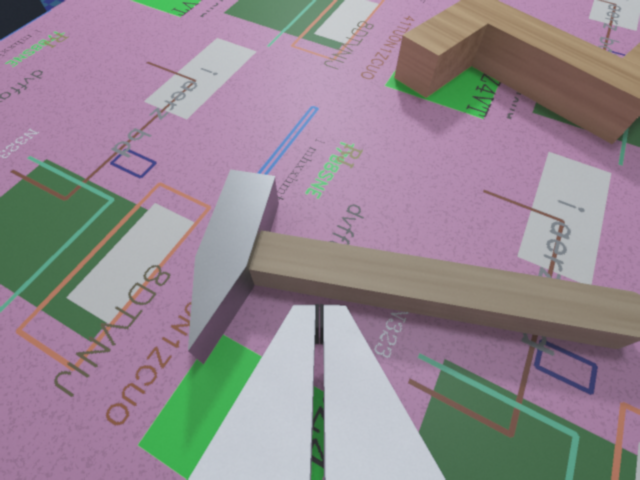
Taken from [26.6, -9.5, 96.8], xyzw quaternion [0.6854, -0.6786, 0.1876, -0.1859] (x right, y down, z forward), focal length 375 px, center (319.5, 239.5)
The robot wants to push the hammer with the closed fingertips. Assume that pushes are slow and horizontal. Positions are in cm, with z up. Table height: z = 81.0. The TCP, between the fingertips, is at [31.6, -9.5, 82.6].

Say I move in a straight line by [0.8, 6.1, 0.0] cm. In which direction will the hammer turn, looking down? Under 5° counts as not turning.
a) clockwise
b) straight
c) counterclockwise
a
